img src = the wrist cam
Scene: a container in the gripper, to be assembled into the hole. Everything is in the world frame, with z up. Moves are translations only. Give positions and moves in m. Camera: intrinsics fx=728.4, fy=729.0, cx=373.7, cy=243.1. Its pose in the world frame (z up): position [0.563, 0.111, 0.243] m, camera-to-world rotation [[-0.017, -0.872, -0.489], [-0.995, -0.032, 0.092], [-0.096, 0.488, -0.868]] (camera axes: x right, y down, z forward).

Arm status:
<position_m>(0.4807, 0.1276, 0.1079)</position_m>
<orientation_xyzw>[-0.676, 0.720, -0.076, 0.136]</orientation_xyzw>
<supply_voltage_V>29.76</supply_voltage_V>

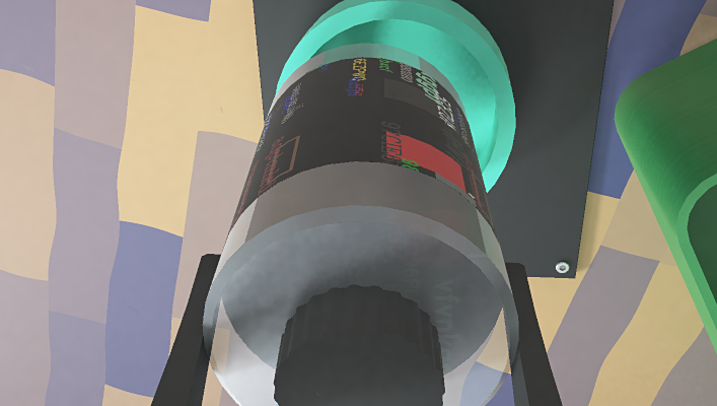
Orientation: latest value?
[-0.676, 0.720, -0.076, 0.136]
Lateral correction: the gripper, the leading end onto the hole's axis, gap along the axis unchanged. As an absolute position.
(0.4808, 0.1210, 0.1079)
